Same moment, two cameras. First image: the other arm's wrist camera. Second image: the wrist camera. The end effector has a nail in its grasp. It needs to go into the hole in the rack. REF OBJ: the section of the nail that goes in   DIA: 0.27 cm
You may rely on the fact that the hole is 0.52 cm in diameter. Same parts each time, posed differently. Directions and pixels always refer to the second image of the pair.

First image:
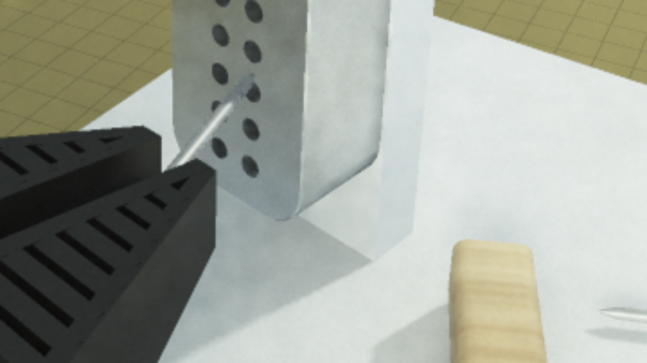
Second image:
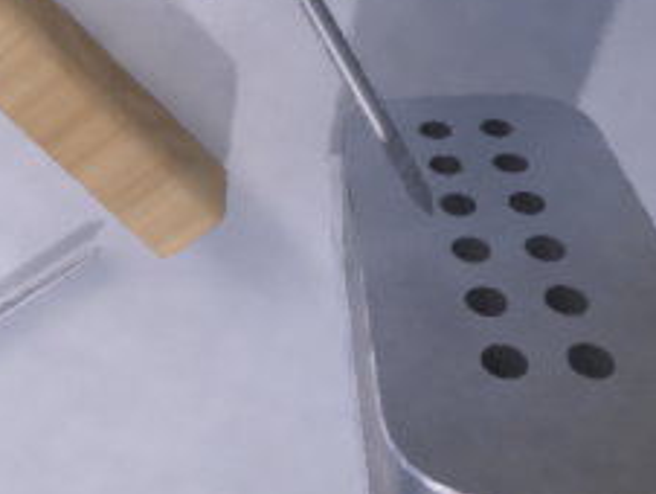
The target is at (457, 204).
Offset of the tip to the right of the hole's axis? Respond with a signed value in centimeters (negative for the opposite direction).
-0.32

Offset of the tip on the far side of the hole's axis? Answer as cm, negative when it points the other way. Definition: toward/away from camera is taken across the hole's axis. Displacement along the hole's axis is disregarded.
-0.91

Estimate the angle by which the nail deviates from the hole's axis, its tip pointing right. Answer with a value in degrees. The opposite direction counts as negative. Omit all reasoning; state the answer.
23

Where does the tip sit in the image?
(432, 215)

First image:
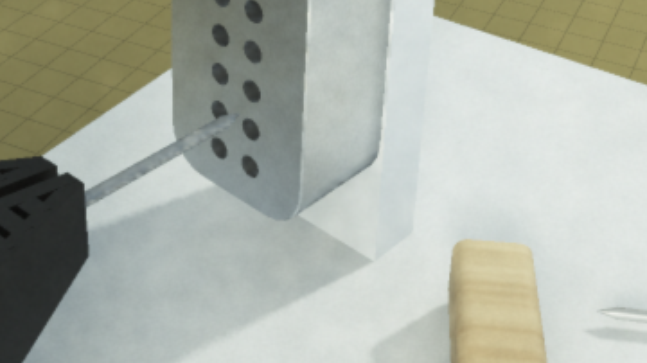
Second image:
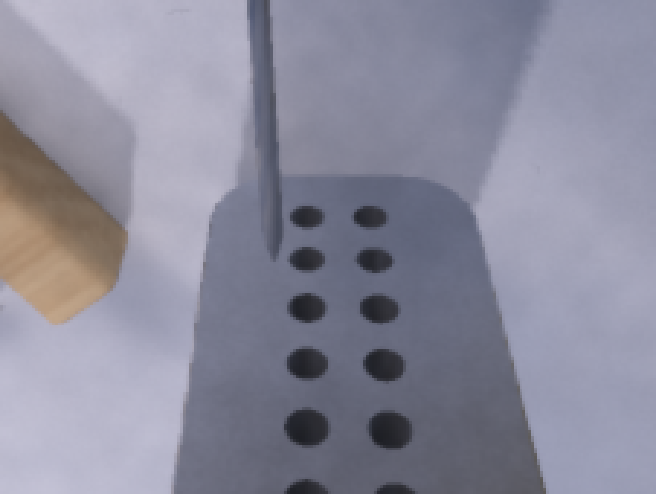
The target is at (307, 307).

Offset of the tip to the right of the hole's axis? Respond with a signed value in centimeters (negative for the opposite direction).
-0.41

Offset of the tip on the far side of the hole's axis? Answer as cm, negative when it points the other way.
0.02

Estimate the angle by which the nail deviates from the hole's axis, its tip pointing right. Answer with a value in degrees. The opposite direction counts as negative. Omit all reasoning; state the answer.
0

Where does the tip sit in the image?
(274, 261)

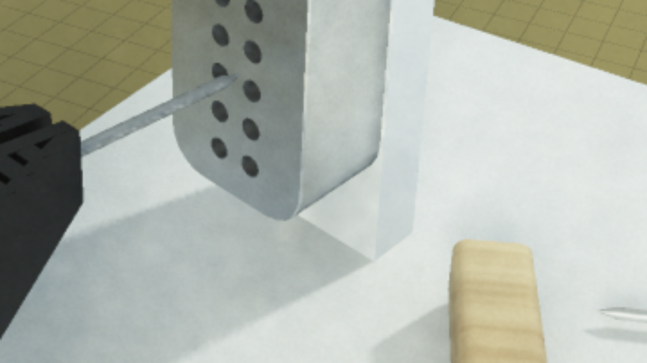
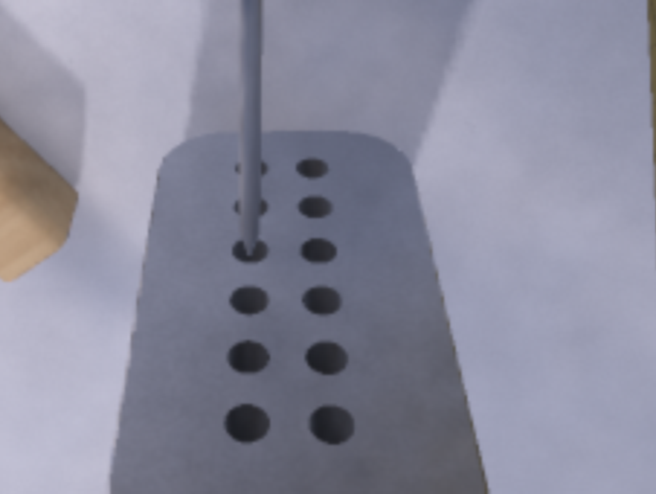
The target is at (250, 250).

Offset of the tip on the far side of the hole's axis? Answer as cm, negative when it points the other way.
-0.57

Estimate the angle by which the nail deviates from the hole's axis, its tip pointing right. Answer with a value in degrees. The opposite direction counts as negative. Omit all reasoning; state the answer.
-2

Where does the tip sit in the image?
(249, 255)
